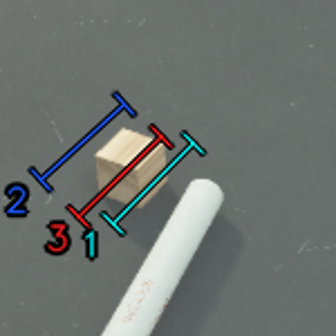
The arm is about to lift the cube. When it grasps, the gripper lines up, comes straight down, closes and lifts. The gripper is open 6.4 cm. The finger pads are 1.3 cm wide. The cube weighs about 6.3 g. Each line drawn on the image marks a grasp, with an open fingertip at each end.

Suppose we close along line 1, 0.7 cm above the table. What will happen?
It's held firmly, and lifts cleanly.
